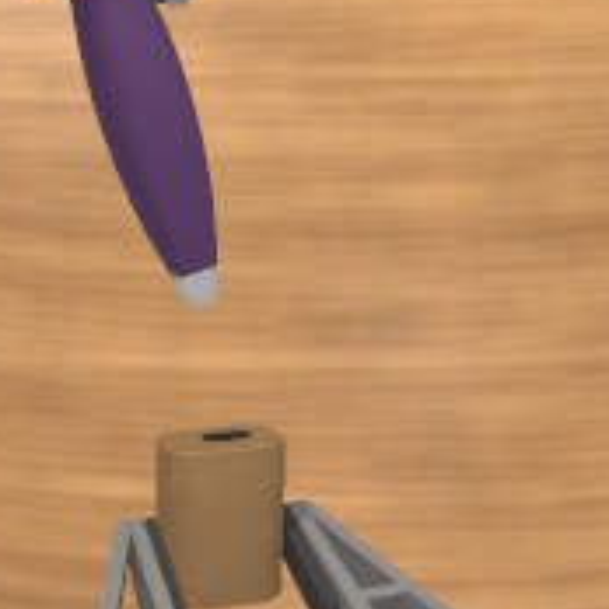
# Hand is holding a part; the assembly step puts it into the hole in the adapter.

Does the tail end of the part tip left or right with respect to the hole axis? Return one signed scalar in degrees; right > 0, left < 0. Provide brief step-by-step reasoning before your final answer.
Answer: Tip at [204, 303]
30 mm back along its center line: [146, 114]
If it were straight, that would be at [197, 104]
The difference has a component of 51.2 px left
At about 6.65 px/mm, that's 51.2 / 6.65 = 7.7 mm
Its tail end leans asin(7.7 / 30) = 15° that way, so its tip points right
So: -15
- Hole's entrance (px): [226, 436]
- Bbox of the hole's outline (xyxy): [200, 431, 251, 441]
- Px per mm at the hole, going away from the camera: 1.6
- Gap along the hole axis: 20.7 mm
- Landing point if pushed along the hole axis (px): [205, 436]
